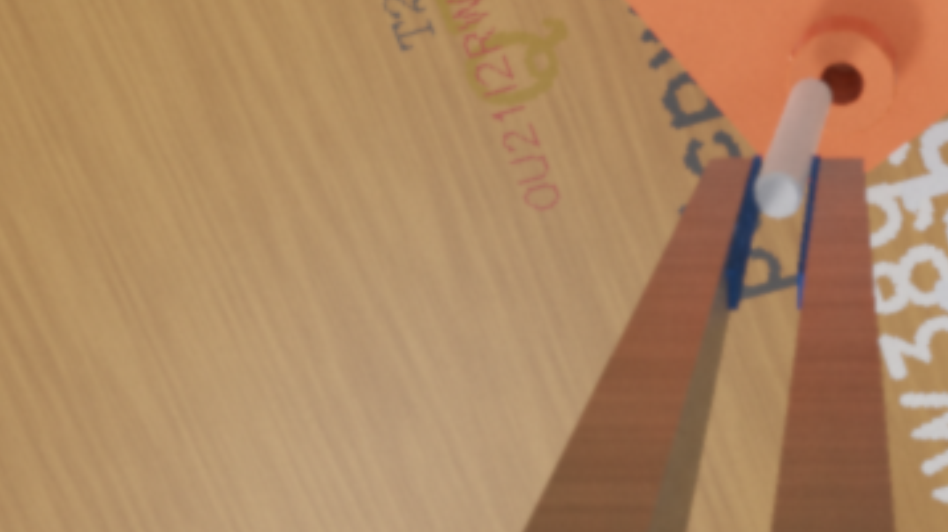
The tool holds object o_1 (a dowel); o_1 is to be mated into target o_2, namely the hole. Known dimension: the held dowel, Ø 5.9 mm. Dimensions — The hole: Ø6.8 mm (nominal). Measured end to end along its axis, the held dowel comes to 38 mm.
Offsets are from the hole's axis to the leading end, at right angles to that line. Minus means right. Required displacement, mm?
-4.0 mm

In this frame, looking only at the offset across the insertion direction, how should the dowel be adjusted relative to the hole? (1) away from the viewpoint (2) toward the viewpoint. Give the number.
2

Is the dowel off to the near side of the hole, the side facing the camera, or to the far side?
far

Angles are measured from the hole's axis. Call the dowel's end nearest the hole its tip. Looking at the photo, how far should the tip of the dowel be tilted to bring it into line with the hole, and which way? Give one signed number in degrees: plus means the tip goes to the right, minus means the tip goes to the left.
-3°

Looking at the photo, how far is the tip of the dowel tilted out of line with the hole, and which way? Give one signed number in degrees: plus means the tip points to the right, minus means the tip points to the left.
3°
